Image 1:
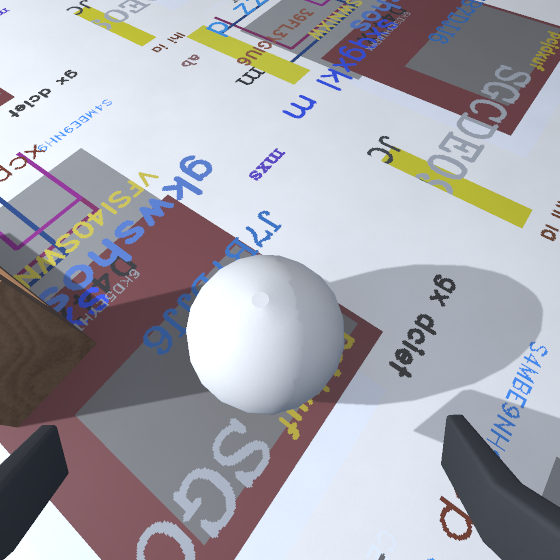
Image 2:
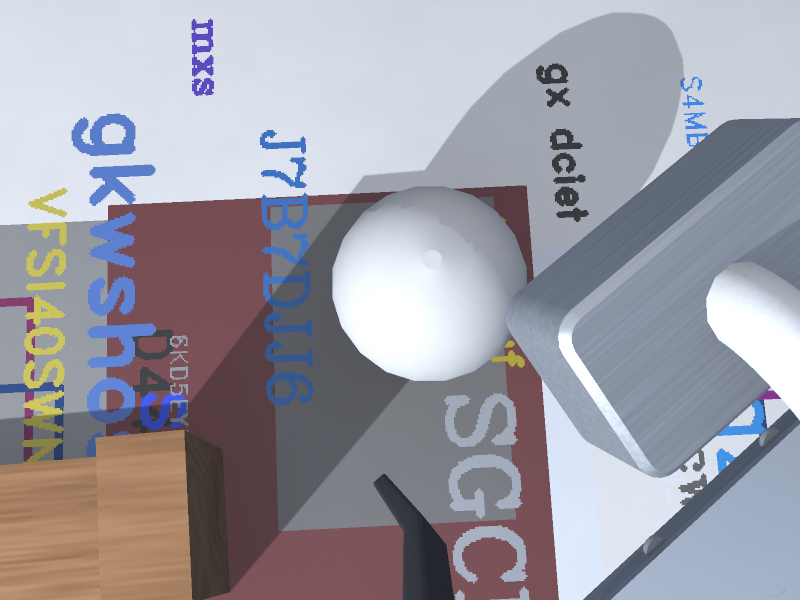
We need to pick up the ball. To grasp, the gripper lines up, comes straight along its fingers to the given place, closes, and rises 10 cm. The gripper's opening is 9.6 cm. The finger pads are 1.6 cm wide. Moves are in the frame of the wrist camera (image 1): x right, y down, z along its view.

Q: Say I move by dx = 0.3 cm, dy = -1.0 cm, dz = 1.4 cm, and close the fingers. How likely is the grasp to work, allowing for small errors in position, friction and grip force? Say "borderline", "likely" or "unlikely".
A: unlikely

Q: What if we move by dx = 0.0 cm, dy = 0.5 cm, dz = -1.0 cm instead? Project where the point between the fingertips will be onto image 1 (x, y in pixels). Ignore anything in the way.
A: (248, 490)

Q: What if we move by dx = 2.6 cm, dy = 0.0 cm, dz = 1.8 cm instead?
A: (341, 419)
